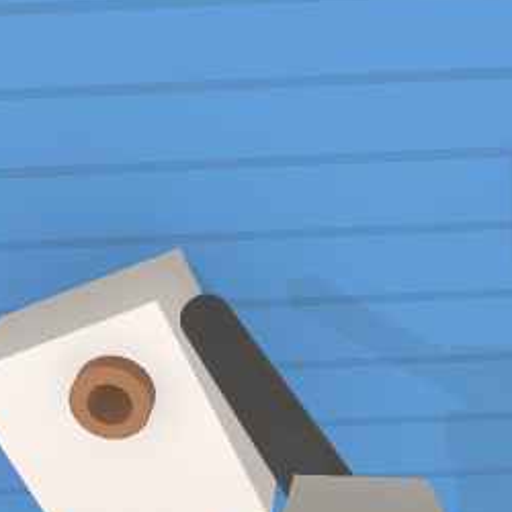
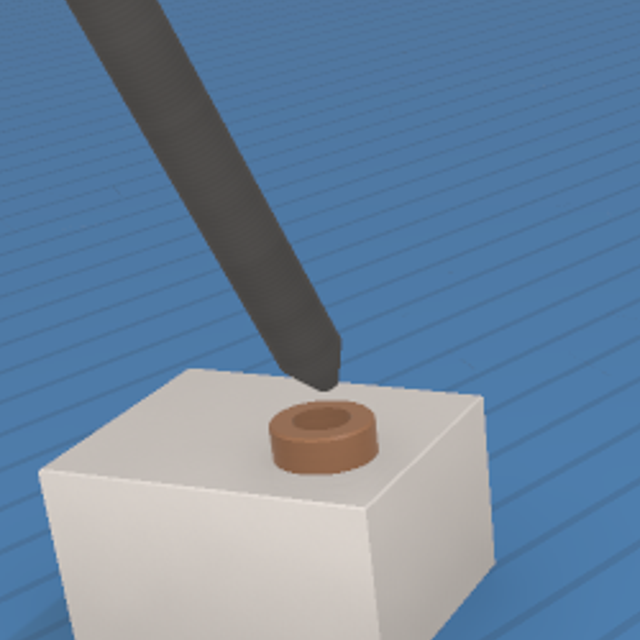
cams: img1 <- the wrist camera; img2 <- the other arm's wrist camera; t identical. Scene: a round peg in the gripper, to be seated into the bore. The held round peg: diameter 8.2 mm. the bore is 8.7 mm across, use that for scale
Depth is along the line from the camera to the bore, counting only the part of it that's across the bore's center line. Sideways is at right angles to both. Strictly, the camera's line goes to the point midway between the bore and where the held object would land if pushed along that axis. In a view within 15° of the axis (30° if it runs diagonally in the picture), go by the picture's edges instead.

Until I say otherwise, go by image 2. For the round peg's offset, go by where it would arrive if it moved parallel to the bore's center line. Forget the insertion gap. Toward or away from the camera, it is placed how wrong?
Too much toward the camera
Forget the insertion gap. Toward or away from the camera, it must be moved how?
Away from the camera
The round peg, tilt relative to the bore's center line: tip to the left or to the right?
right
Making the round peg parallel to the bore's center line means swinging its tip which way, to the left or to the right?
left
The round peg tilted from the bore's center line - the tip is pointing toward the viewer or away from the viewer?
away
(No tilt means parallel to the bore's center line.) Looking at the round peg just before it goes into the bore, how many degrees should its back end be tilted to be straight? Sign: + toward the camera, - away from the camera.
-13°
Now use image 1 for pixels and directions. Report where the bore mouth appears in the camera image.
(109, 404)
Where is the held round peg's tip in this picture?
(196, 305)
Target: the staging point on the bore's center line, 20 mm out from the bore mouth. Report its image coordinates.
(86, 458)
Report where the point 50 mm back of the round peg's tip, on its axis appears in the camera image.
(307, 467)
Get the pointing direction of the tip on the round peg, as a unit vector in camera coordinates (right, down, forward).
[-0.40, -0.52, 0.75]
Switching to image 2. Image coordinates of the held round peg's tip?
(328, 384)
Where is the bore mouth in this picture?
(321, 418)
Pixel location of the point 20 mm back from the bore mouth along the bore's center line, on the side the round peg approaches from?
(305, 284)
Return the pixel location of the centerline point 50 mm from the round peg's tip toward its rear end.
(117, 9)
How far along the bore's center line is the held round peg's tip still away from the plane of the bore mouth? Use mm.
18.0 mm
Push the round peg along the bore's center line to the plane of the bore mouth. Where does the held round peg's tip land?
(344, 517)
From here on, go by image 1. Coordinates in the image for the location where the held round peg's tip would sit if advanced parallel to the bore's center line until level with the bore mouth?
(210, 266)
